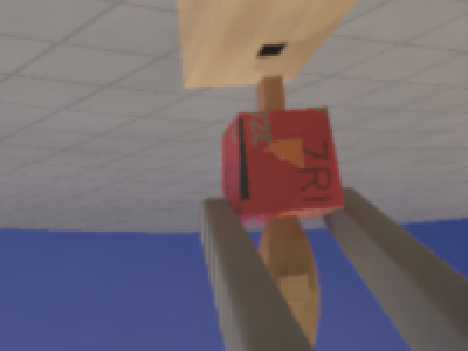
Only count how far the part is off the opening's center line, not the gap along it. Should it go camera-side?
No.
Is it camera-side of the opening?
Yes.
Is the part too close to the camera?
Yes.
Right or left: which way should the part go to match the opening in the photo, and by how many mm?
Right, 0.8 mm
